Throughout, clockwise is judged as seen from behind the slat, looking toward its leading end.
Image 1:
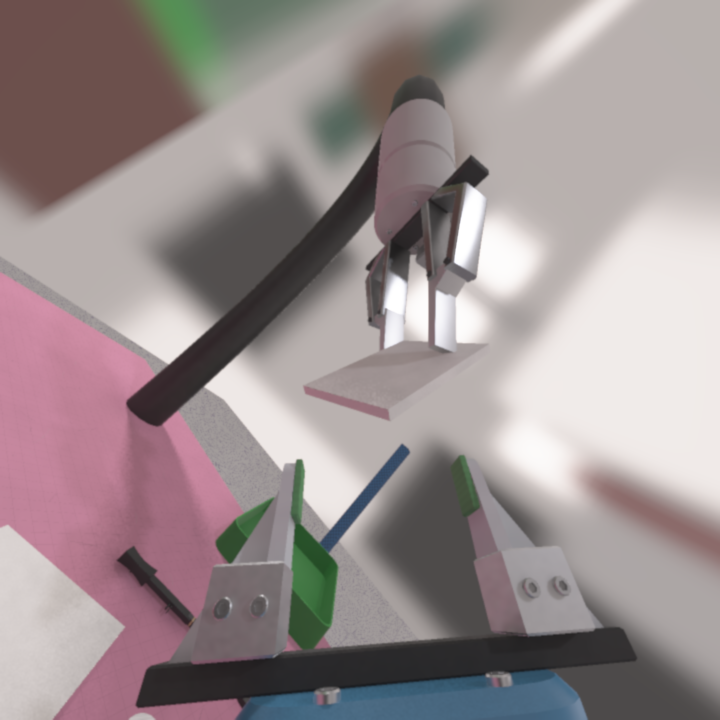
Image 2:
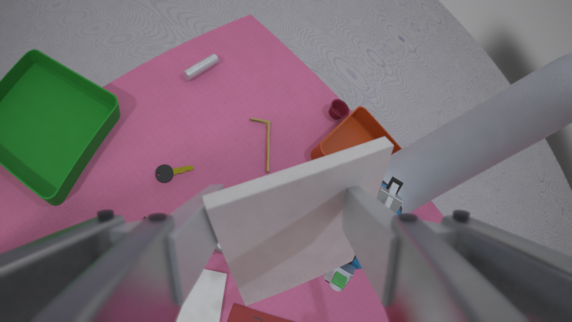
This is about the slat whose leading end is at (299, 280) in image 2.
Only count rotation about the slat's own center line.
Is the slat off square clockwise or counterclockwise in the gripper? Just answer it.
counterclockwise
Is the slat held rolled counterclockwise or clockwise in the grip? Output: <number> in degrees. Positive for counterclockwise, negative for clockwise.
24
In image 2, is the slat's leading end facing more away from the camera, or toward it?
away
